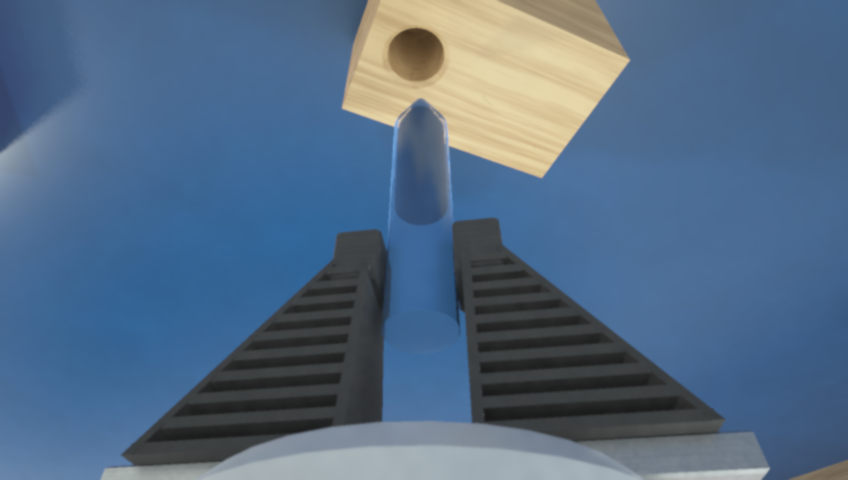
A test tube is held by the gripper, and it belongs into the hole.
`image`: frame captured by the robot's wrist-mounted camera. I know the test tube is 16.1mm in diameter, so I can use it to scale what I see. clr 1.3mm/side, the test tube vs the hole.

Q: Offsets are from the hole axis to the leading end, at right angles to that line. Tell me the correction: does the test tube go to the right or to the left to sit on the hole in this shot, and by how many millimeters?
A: To the left, 1.5 millimeters
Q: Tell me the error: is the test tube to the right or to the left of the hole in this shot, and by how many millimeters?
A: To the right, 1.5 millimeters
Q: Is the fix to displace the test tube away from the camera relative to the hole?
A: No
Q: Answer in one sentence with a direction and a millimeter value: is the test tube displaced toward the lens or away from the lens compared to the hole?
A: It is displaced 9.4 mm away from the lens.
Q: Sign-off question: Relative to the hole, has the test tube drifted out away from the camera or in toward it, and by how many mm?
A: Out away from the camera, 9.4 mm
